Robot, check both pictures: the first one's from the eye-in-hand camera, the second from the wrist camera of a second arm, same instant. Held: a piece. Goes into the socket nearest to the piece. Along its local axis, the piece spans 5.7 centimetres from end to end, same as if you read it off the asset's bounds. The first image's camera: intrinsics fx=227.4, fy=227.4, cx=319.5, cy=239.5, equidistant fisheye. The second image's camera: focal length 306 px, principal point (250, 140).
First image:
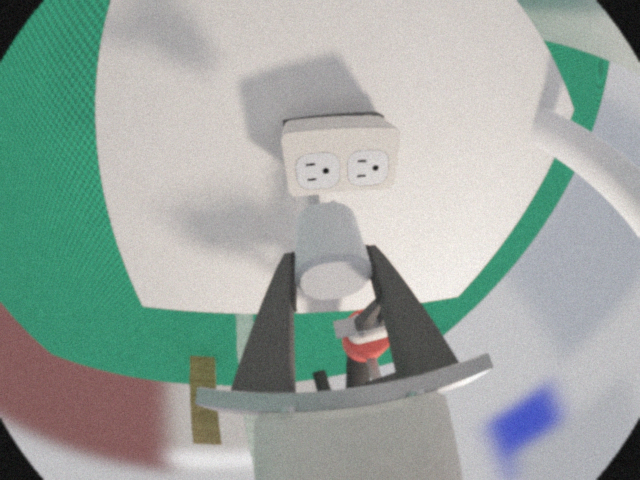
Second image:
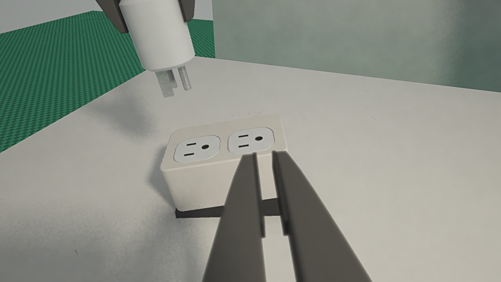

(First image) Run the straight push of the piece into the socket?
Yes. It's lined up and straight, so slide it straight in.
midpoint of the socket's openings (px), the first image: (318, 171)
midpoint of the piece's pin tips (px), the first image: (323, 204)
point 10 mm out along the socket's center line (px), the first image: (318, 177)
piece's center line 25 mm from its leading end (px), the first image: (327, 231)
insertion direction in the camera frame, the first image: [-0.07, -0.67, 0.74]
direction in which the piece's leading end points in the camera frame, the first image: [-0.07, -0.67, 0.74]
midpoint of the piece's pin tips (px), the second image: (179, 90)
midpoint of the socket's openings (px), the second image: (197, 148)
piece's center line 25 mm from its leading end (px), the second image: (166, 52)
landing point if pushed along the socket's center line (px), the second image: (197, 148)
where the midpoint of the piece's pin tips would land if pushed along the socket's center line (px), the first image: (318, 171)
